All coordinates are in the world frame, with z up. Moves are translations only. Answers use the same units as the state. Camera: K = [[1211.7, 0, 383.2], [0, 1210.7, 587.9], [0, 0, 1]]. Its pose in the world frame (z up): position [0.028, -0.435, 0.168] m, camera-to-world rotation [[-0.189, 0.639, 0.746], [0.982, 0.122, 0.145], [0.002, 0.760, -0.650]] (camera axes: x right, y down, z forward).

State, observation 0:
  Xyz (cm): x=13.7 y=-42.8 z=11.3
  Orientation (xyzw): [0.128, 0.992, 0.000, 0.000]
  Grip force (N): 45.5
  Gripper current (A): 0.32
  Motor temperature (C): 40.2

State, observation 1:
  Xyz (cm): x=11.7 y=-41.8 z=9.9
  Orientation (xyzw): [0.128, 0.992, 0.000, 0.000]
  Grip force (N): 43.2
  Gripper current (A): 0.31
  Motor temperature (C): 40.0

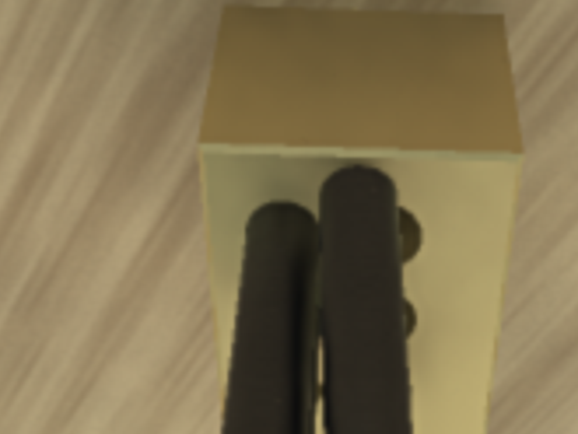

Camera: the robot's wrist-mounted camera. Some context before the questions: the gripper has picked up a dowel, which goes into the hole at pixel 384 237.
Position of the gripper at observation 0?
x=13.7 y=-42.8 z=11.3

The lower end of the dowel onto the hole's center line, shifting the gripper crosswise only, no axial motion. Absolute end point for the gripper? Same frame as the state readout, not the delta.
x=12.5 y=-41.3 z=9.9
